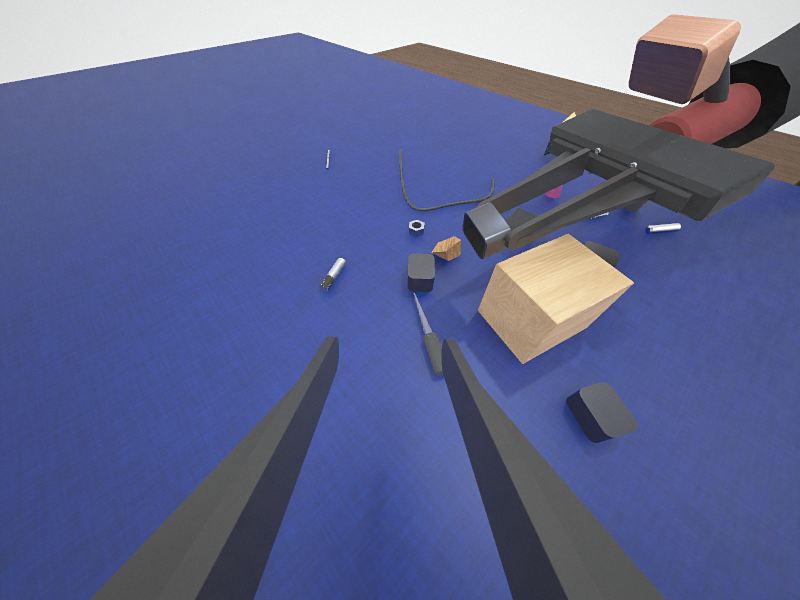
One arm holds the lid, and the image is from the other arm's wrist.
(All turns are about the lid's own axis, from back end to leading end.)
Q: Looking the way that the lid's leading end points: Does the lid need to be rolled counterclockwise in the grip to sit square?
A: no
